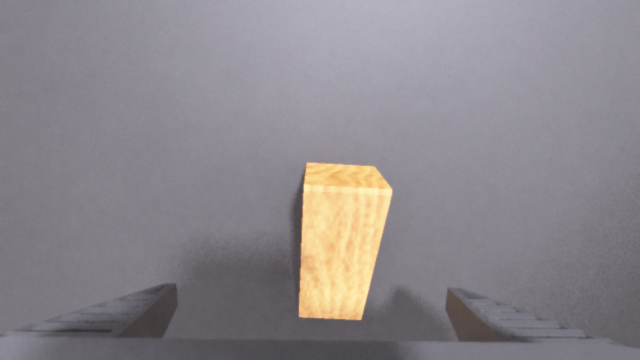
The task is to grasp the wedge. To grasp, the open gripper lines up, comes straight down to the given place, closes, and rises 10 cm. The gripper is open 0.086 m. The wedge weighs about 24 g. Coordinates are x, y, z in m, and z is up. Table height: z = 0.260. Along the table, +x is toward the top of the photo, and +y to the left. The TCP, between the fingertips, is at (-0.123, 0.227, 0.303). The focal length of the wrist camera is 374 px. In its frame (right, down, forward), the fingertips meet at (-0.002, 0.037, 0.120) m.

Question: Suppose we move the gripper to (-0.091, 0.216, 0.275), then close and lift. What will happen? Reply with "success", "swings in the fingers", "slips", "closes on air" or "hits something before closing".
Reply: success

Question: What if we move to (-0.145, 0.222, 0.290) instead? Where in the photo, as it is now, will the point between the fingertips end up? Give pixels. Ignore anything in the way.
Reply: (326, 332)
